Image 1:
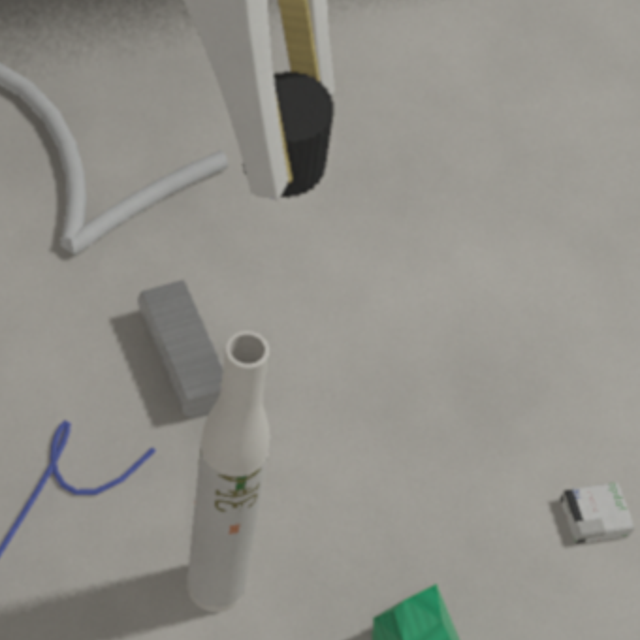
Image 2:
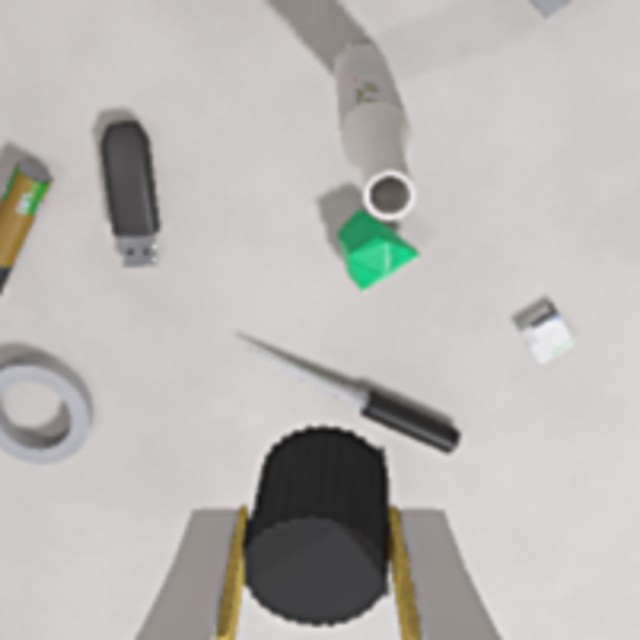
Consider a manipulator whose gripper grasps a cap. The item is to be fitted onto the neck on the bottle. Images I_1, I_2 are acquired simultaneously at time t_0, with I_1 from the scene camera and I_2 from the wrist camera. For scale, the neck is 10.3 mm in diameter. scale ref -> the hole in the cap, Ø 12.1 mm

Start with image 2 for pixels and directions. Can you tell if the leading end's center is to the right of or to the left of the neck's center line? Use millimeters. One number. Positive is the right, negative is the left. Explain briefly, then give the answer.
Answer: Leading end at (325, 479), neck at (389, 195)
Gap along the axis ≈ 87.5 mm
Pushed straight on, it lands at (321, 224)
Its miss has a component of 71.3 px to the left
Scale that way ≈ 4.96 px/mm
Offset = 71.3 / 4.96 = 14.4 mm
Answer: -14.4
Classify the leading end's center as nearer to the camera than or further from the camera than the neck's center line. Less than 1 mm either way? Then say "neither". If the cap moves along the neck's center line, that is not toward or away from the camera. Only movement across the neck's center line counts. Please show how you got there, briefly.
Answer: Image 2: leading end at (325, 479), neck at (389, 195)
Image 1: leading end at (284, 163), neck at (247, 349)
Let g be the gap along the axis, d the offset away from image 2's camera, and s the offset to the right in image 2
s ≈ -14.4 mm
In image 2 it looks 31.8 mm out along the axis: 0.33 g + 0.94 d + 0.11 s = 31.8
In image 1 it looks 35.7 mm out along the axis: 0.55 g - 0.13 d + 0.82 s = 35.7
Solving: g = 87.5 mm, d = 4.8 mm
Answer: Further
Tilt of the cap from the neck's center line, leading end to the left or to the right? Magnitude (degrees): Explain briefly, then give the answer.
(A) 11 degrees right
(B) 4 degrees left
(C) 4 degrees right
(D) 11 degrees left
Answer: Leading end at (325, 479)
10 mm back along its center line: (319, 530)
If it were straight, that would be at (325, 530)
The difference has a component of 6.3 px to the left
At about 8.81 px/mm, that's 6.3 / 8.81 = 0.7 mm
Its back end leans asin(0.7 / 10) = 4° that way, so its leading end points to the right
Answer: C
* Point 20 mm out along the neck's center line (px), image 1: (253, 300)
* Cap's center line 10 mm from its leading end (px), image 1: (287, 131)
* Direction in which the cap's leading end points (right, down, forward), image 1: [0.03, 0.48, 0.88]
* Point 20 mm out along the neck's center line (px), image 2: (397, 231)
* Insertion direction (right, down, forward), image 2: [0.00, -0.44, 0.90]
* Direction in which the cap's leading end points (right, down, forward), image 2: [0.07, -0.44, 0.90]
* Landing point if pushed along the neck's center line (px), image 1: (250, 403)
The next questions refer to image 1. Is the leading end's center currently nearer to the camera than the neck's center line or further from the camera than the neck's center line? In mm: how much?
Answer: 14.9 mm nearer
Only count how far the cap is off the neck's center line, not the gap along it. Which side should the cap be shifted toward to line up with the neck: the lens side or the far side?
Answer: the far side
